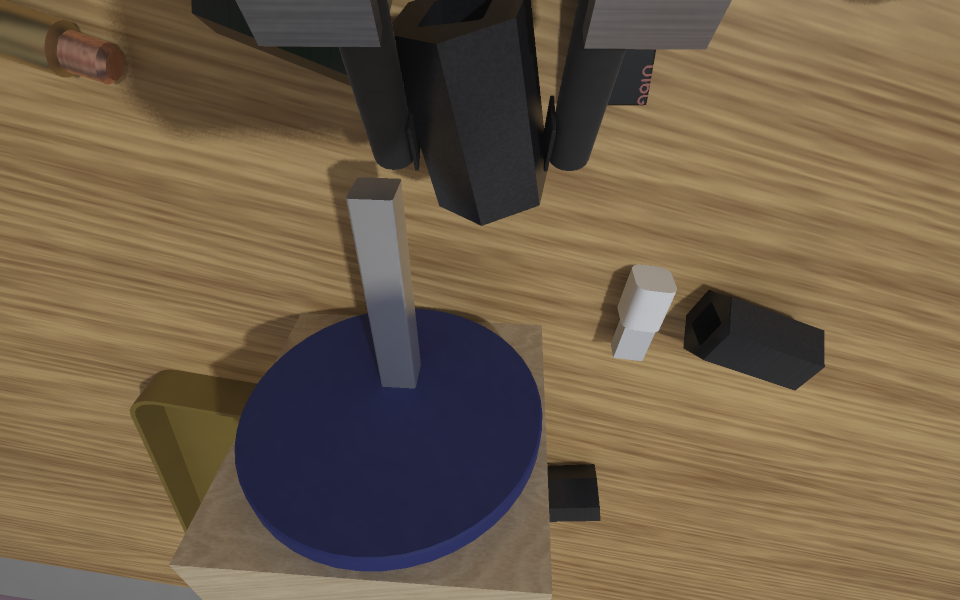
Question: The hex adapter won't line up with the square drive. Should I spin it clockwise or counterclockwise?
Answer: Spin it 10° counterclockwise.

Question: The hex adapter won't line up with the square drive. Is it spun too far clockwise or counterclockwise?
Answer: It's spun 10° too far clockwise.

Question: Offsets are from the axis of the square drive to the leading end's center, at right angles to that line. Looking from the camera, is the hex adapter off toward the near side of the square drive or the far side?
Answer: Near side

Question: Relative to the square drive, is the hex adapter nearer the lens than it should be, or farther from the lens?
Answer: Nearer

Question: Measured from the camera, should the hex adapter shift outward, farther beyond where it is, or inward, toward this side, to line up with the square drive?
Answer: Outward

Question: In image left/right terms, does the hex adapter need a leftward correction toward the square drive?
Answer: Yes

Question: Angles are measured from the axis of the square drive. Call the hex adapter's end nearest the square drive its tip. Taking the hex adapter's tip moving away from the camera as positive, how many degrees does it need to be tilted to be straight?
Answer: -8°

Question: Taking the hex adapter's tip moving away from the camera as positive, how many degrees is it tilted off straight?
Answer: 8°

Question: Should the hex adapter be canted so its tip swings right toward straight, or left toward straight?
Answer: Left
